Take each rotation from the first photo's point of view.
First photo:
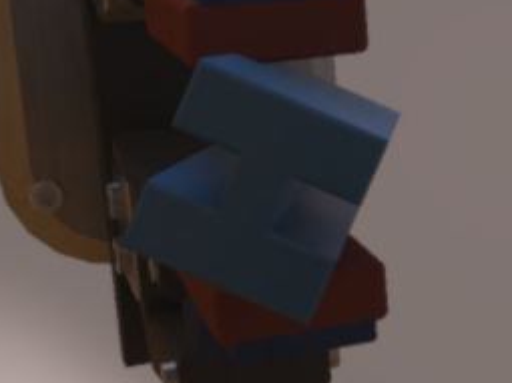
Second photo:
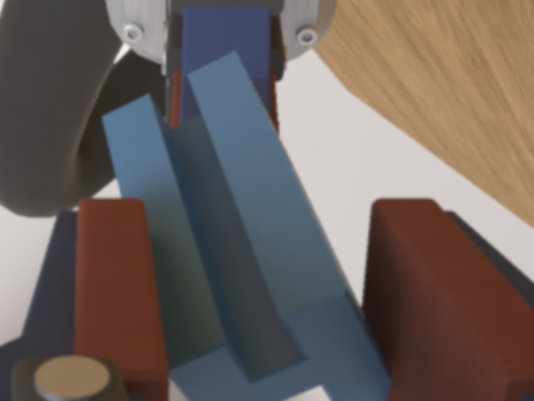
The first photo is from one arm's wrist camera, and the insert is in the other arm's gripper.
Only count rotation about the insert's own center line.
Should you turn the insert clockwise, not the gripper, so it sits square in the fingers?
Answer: no
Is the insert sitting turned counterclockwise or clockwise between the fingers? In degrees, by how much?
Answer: clockwise, 27 degrees
